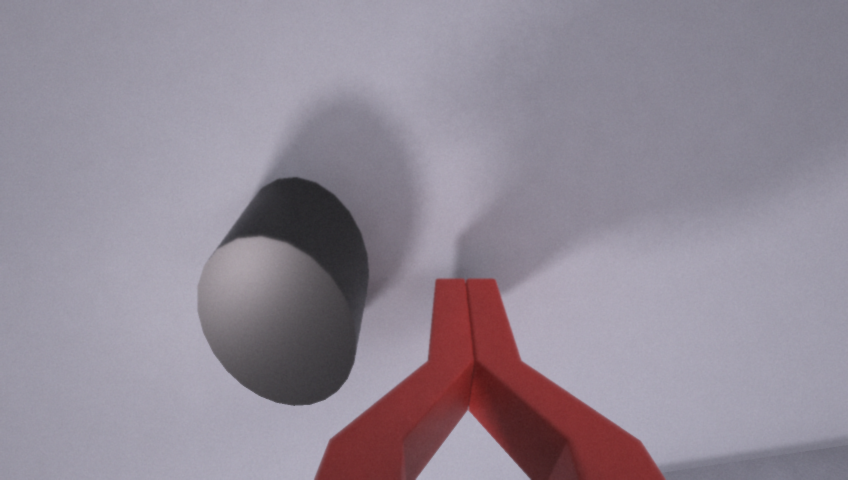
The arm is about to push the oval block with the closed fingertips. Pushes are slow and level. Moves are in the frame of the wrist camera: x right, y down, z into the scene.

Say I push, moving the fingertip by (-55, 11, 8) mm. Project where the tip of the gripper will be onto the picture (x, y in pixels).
(272, 337)

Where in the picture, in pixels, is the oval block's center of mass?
(295, 300)

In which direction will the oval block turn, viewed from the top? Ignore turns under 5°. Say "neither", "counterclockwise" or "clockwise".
clockwise
